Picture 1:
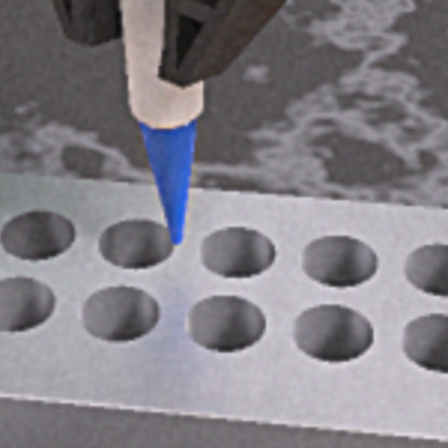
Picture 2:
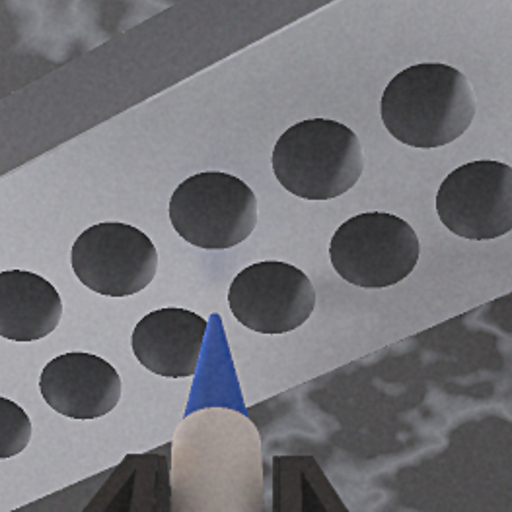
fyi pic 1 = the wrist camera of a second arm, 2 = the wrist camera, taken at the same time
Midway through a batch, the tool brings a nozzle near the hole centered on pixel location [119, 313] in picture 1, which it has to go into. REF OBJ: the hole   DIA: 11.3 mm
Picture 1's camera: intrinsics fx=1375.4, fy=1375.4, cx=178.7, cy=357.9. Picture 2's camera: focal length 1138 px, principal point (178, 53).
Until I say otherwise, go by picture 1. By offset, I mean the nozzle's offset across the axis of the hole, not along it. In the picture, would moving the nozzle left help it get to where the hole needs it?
Yes
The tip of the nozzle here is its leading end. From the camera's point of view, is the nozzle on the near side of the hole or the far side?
The far side.
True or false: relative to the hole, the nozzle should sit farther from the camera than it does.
False
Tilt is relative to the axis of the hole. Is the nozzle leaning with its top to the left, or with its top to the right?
Top to the left
